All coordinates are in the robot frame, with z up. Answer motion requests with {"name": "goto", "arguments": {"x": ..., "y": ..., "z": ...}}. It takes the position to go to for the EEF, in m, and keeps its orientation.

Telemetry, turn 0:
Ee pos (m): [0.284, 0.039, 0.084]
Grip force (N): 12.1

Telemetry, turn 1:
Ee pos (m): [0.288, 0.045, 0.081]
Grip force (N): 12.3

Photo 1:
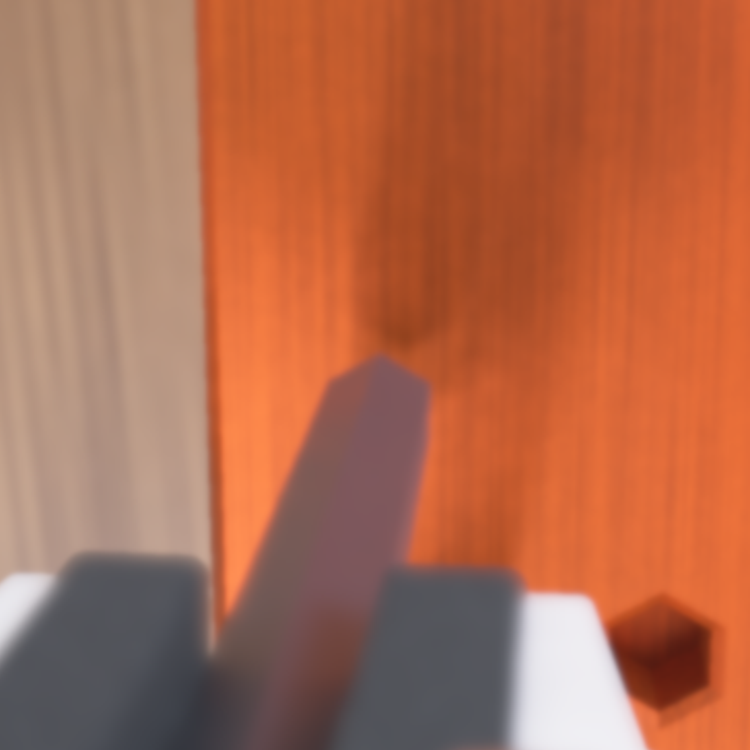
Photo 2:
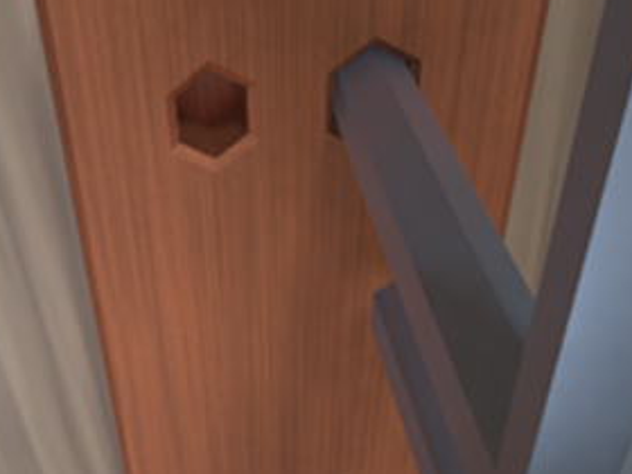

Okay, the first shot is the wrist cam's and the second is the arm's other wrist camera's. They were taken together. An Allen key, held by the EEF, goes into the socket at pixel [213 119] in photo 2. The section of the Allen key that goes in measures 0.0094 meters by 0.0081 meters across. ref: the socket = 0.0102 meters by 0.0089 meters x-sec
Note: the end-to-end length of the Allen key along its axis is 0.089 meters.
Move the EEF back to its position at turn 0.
{"name": "goto", "arguments": {"x": 0.284, "y": 0.039, "z": 0.084}}

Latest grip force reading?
12.3 N
